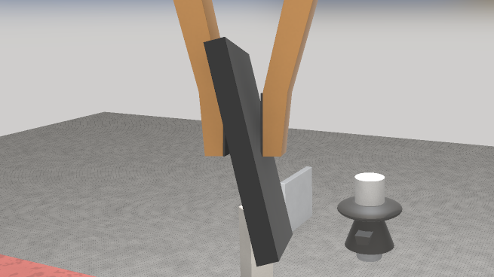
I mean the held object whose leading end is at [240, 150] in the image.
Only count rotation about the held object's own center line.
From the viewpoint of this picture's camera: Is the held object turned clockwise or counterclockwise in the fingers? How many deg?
Counterclockwise, 14.3°
